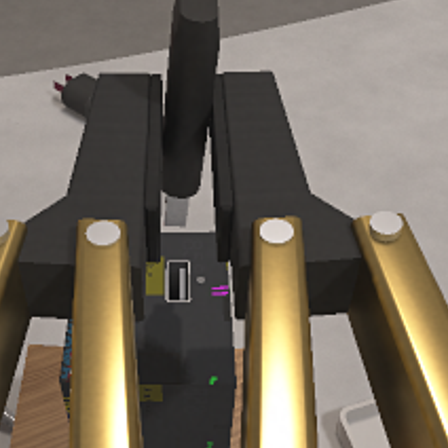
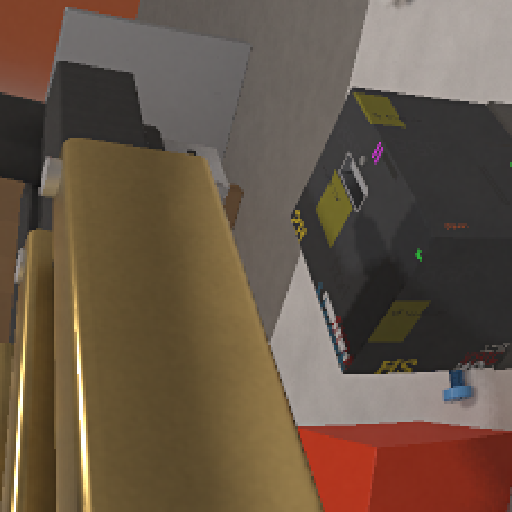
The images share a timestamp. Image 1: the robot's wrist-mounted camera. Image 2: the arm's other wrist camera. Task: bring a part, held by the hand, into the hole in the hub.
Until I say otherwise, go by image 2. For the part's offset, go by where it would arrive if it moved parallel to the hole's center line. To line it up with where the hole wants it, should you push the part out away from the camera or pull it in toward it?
Push out
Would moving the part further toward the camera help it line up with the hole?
No
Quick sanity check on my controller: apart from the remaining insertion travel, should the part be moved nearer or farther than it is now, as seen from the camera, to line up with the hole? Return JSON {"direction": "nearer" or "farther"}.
{"direction": "farther"}
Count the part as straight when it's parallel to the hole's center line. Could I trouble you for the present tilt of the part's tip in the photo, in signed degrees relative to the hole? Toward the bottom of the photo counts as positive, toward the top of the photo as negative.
+2°
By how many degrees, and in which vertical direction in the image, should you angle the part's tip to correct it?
2° up
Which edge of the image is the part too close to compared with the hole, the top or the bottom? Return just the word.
bottom
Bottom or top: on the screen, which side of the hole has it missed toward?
bottom
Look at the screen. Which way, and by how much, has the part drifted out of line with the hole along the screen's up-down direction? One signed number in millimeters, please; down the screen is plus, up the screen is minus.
+2.0 mm
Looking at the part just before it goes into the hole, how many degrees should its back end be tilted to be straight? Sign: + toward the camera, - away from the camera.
-6°
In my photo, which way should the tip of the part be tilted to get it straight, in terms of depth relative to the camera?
Toward the camera
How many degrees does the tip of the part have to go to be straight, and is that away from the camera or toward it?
6°, toward the camera
